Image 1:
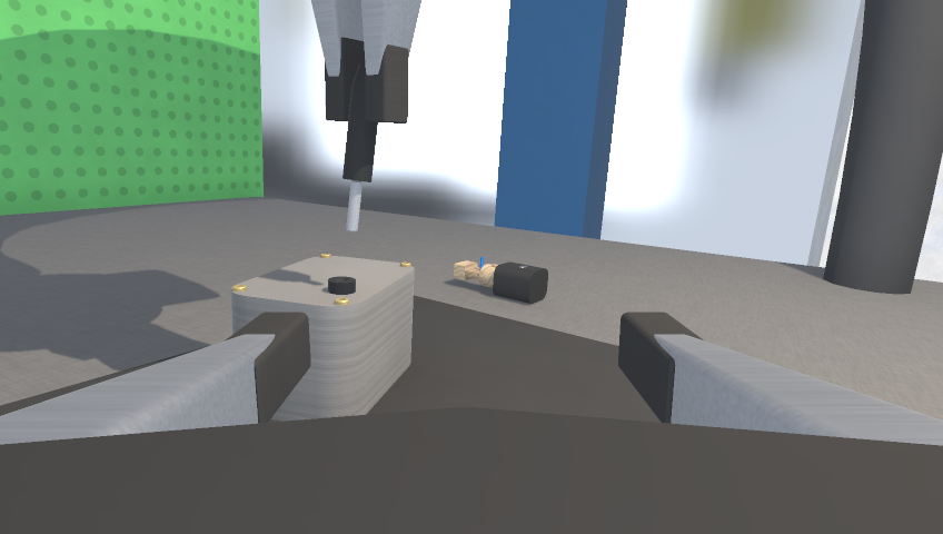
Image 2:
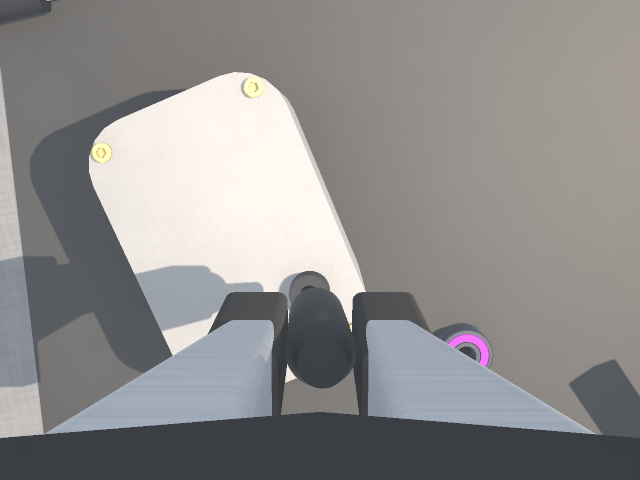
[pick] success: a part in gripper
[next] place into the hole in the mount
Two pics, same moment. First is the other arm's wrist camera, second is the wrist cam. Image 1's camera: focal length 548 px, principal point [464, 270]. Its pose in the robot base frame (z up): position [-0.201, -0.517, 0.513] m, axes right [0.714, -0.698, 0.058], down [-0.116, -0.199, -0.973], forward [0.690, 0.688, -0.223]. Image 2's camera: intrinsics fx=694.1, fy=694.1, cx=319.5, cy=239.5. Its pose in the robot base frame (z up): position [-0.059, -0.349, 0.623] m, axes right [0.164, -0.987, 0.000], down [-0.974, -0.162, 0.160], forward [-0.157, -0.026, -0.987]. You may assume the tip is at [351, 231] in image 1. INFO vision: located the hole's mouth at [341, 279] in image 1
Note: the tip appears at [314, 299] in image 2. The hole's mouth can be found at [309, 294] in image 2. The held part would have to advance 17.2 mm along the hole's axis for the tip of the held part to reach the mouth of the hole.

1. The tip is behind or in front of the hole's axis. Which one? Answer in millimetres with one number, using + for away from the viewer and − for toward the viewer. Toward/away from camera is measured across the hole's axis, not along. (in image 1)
+1
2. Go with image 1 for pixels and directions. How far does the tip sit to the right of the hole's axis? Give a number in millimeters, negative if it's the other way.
+3
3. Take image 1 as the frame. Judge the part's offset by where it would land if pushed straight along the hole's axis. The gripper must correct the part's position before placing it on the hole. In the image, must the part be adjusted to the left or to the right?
To the left
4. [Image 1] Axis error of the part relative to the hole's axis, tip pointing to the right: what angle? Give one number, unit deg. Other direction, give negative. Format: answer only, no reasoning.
-5.2
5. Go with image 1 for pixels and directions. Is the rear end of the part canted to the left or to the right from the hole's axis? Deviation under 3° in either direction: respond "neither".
right
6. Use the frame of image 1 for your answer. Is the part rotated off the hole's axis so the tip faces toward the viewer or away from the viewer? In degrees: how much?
2.7° toward
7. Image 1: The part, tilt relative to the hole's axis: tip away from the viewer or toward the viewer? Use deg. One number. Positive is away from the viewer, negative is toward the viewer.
-2.7
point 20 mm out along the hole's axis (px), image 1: [342, 224]
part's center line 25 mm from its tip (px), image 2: [317, 320]
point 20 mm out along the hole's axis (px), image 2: [308, 317]
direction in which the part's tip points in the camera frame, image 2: [-0.03, -0.06, 1.00]
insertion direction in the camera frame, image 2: [0.00, -0.16, 0.99]
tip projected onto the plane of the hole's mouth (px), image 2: [315, 281]
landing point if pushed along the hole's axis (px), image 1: [351, 279]
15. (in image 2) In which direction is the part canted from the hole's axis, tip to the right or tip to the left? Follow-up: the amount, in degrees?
1.5° left
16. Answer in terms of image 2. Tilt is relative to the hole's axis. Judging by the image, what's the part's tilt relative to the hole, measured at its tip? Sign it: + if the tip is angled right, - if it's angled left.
-1.5°
